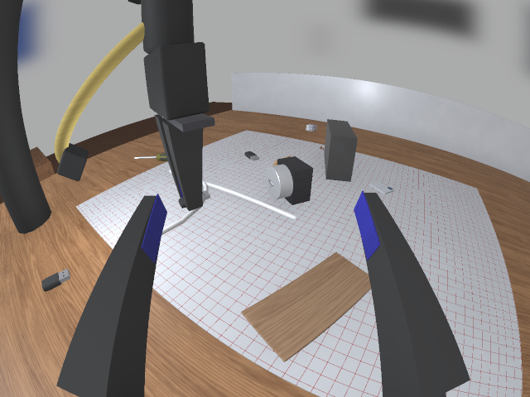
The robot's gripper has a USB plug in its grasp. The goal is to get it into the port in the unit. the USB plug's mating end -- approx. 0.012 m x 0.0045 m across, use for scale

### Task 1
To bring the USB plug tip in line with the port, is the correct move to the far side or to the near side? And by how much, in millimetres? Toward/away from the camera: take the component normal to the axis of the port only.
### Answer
Unclear from this view: somewhere between 2.0 mm to the near side and 11.0 mm to the far side. A closer look or another angle would help.
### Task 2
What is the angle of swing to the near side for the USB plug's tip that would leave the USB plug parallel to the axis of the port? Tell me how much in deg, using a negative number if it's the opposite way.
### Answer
7.7
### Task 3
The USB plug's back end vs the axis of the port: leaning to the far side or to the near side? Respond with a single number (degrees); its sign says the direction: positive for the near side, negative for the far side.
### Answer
7.7
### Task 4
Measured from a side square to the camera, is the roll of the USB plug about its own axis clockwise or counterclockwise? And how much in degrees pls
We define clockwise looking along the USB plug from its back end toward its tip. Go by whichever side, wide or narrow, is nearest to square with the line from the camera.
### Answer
Hard to tell from this view: probably between 41.0° clockwise and 2.0° counterclockwise. I'd look again from closer, or from another side.
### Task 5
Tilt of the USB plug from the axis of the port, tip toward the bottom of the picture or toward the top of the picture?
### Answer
Up
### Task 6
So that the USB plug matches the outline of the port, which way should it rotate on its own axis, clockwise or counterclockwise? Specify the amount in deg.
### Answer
Hard to tell from this view: probably between 7.0° clockwise and 37.0° counterclockwise. A closer look or another angle would help.
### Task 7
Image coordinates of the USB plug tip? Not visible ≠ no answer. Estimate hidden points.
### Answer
x=208, y=194
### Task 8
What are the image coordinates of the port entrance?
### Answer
x=271, y=182
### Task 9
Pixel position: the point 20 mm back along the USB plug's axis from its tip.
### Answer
x=191, y=199
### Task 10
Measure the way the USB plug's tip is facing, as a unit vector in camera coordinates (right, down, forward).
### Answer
[0.83, -0.32, 0.47]
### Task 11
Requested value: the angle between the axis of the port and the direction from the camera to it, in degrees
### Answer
66.7°
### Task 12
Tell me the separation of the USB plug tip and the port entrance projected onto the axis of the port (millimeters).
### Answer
77.6 mm
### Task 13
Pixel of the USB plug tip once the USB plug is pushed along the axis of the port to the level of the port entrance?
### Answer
x=271, y=180
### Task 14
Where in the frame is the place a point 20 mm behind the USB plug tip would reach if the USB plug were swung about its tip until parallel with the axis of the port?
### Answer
x=190, y=198
